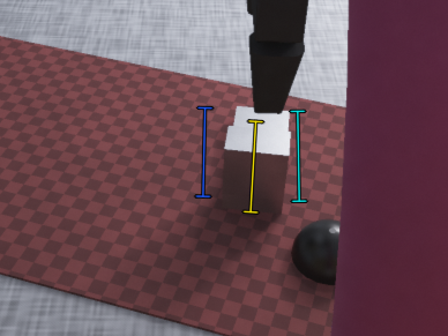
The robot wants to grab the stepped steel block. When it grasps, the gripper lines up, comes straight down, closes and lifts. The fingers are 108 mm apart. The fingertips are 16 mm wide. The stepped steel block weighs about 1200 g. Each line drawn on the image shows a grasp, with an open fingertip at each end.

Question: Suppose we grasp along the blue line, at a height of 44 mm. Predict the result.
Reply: The fingers miss it, and close on air.
